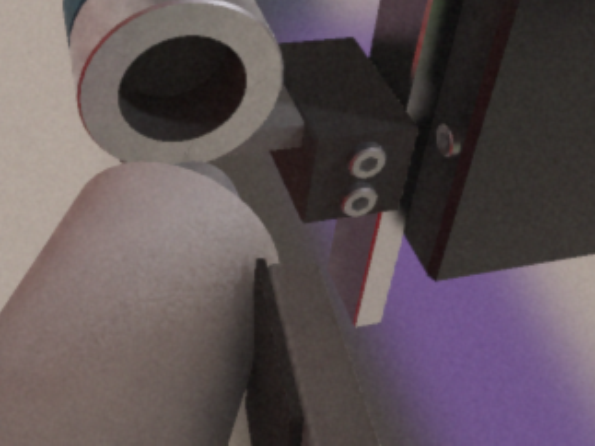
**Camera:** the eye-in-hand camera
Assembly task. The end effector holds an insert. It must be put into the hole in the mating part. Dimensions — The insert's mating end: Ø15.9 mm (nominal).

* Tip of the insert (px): [202, 188]
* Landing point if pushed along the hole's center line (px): [180, 119]
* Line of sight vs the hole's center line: 39°
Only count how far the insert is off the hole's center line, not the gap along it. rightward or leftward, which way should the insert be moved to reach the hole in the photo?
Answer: rightward
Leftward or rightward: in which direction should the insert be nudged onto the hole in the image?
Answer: Rightward
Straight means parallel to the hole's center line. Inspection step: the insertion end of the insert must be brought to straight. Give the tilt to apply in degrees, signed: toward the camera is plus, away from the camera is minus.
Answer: 10°
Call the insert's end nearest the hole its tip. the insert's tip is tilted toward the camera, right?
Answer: no
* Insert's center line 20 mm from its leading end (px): [137, 323]
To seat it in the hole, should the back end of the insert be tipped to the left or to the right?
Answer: right
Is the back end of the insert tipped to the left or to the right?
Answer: left
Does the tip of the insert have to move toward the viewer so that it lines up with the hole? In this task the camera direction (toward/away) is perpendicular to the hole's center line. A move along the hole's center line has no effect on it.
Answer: Yes
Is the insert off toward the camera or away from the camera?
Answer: away from the camera
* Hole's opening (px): [183, 90]
